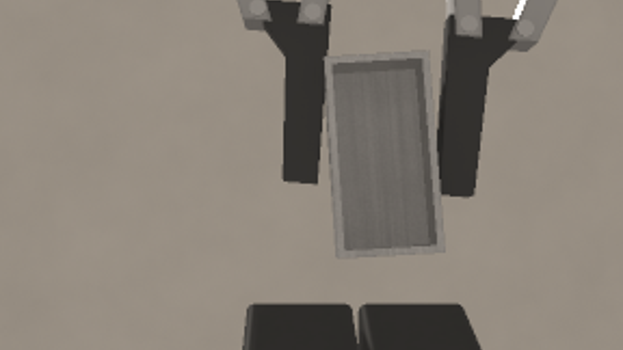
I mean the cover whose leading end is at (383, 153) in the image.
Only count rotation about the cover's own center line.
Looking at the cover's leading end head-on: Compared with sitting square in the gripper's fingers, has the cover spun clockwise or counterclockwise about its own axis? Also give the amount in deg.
8° counterclockwise
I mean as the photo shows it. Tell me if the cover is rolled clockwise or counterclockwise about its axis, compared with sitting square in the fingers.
Counterclockwise
